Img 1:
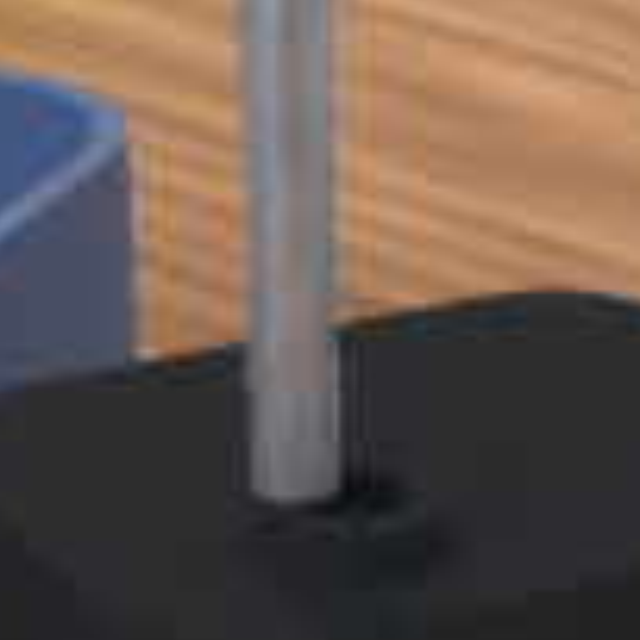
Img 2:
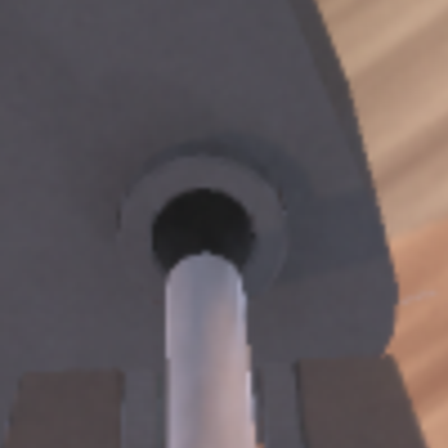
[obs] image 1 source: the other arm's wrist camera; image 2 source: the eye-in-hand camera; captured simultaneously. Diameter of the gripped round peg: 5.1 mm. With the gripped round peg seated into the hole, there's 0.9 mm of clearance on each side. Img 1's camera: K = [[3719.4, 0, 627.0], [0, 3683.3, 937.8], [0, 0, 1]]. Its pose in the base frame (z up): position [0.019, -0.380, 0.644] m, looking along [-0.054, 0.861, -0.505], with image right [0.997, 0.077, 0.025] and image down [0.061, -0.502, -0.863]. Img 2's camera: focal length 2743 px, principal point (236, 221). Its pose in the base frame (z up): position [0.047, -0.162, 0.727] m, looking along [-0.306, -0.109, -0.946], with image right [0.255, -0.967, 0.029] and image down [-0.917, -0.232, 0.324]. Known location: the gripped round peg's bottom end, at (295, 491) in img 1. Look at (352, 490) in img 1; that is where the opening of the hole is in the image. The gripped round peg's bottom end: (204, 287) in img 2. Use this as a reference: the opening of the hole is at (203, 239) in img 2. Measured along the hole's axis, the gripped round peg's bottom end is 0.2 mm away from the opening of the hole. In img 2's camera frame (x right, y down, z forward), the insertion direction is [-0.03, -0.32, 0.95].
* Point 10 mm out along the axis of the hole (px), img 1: (350, 330)
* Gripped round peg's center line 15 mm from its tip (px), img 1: (290, 247)
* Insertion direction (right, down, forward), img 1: [-0.03, 0.86, 0.51]
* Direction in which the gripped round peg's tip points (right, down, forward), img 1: [-0.02, 0.86, 0.50]
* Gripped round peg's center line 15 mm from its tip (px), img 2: (208, 372)
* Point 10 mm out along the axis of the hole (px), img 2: (205, 291)
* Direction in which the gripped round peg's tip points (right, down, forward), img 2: [-0.03, -0.32, 0.95]
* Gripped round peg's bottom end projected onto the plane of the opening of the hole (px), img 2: (204, 286)
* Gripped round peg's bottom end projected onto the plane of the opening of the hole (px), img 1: (295, 493)

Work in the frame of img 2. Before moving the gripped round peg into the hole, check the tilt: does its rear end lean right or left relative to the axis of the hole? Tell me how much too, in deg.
0°

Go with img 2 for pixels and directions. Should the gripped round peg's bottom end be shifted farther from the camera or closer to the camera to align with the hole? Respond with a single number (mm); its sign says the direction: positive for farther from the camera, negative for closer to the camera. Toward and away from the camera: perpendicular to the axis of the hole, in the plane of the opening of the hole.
-3.4

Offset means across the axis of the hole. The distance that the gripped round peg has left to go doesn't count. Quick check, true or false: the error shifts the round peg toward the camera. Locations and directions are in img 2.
False
